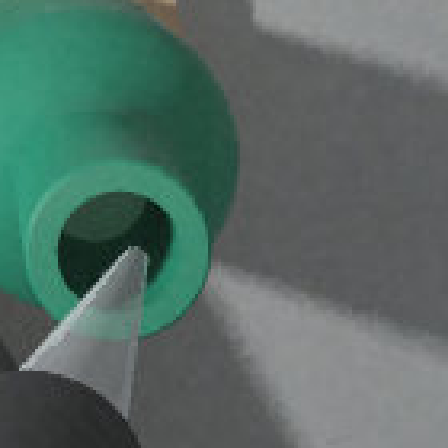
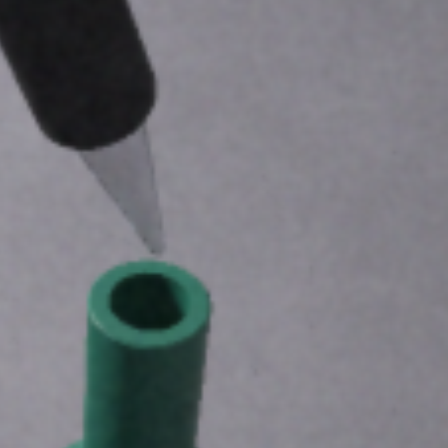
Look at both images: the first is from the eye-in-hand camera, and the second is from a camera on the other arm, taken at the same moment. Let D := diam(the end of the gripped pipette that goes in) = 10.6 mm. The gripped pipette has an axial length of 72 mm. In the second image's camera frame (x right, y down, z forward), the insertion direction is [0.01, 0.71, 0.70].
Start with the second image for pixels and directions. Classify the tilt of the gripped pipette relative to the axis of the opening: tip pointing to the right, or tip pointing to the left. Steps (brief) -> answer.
Tip at (158, 249)
30 mm back along its center line: (102, 115)
If it were straight, that would be at (172, 66)
The difference has a component of 66.4 px to the left
At about 8.58 px/mm, that's 66.4 / 8.58 = 7.7 mm
Its rear end leans asin(7.7 / 30) = 15° that way, so its tip points to the right
So: right
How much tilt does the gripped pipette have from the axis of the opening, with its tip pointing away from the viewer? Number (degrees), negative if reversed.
15
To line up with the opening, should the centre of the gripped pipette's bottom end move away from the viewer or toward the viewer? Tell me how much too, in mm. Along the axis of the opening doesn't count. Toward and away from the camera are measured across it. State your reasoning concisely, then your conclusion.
The second image: tip at (158, 249), opening at (149, 301)
The first image: tip at (135, 258), opening at (118, 252)
Let g be the gap along the axis, d the offset away from the second image's camera, and s the offset to the right in the second image
s ≈ 0.7 mm
In the second image it looks 6.9 mm out along the axis: 0.7 g + 0.72 d = 6.9
In the first image it looks 1.0 mm out along the axis: 0.22 g - 0.89 d + 0.4 s = 1.0
Solving: g = 8.5 mm, d = 1.3 mm
So: toward, 1.3 mm
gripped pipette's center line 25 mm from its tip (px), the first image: (68, 404)
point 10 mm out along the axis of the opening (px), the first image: (128, 276)
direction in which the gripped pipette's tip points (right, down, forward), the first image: [0.29, -0.40, 0.87]
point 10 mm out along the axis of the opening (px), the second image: (153, 247)
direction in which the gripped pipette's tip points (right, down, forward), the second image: [0.30, 0.51, 0.80]
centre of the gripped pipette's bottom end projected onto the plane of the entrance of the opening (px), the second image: (155, 295)
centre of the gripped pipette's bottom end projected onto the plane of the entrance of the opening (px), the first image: (127, 238)
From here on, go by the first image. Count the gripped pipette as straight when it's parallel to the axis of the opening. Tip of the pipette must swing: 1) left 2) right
1
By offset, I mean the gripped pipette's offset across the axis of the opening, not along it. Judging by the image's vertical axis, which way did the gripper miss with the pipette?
Up
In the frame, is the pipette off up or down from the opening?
up
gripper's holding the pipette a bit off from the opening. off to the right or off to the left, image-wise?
to the right
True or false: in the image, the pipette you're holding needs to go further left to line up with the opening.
True
